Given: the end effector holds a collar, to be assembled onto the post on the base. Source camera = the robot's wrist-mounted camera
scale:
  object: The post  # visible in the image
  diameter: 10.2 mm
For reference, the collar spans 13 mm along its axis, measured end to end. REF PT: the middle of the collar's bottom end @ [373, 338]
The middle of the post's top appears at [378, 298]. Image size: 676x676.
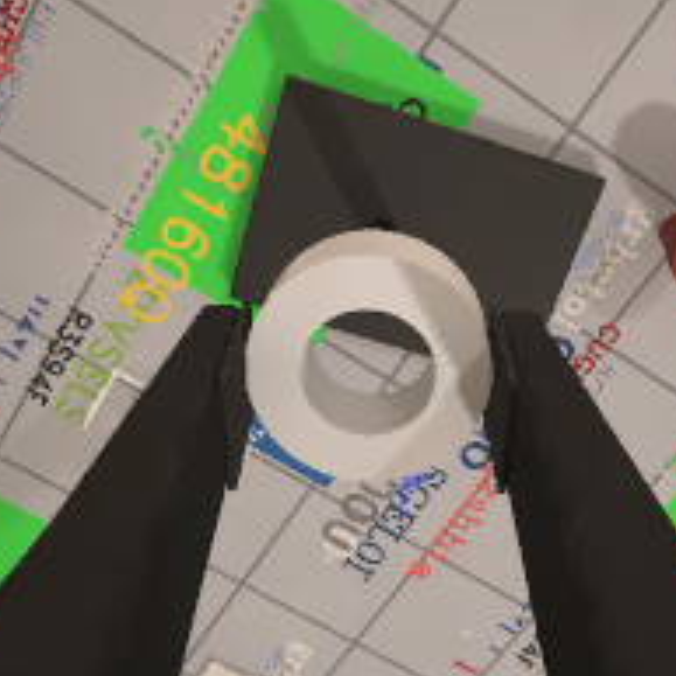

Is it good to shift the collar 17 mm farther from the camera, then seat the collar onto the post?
Not yet. Tilt the collar's tail end 2° right, pivoting on its leading end. Then make that move, and slide it straight on.
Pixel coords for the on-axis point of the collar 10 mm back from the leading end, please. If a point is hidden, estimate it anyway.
[369, 364]
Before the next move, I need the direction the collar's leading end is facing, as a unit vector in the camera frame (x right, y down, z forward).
[0.04, -0.35, 0.94]
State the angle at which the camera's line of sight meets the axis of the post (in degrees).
19°
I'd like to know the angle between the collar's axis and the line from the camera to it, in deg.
22°
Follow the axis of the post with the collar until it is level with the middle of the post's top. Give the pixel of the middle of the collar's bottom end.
[380, 228]
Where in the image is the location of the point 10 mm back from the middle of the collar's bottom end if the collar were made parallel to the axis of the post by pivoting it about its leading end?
[371, 364]
